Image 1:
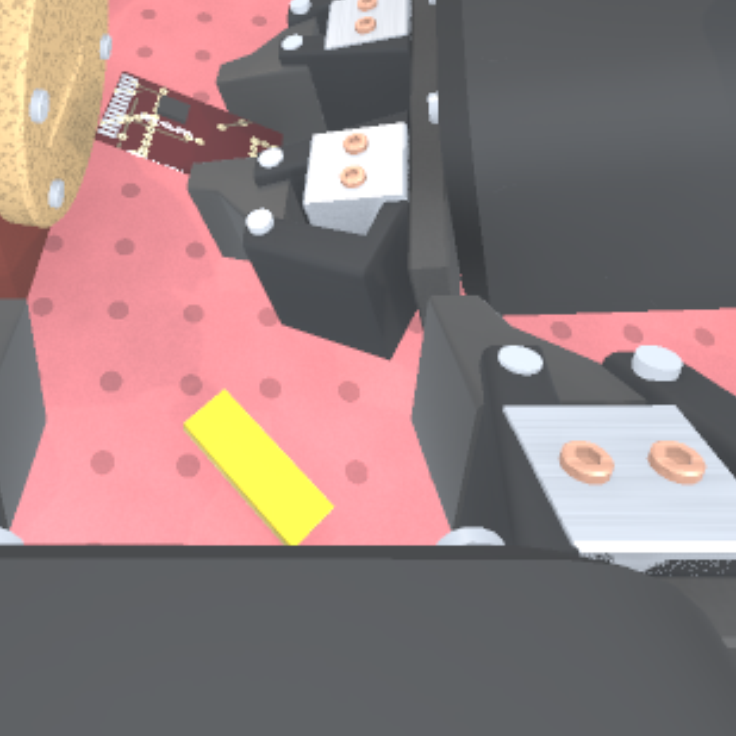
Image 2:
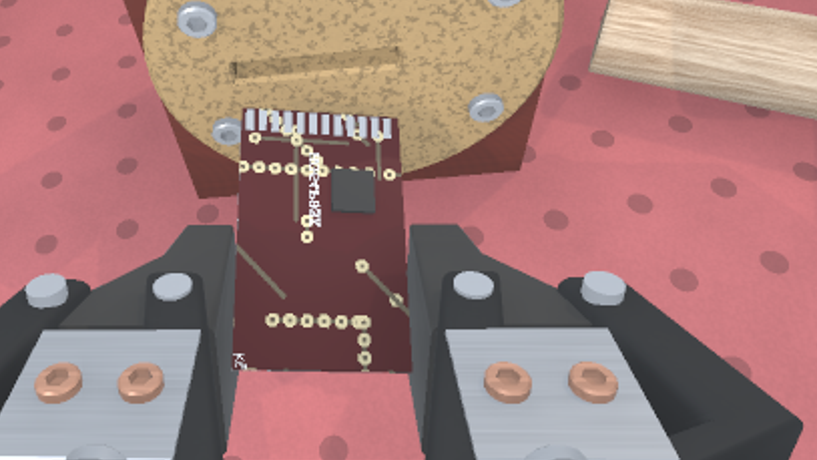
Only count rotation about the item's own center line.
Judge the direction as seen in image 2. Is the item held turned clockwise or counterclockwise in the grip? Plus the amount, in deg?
10° clockwise
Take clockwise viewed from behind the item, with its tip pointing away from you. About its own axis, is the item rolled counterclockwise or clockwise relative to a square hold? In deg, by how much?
10° clockwise
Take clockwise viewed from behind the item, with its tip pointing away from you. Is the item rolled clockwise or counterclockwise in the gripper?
Clockwise
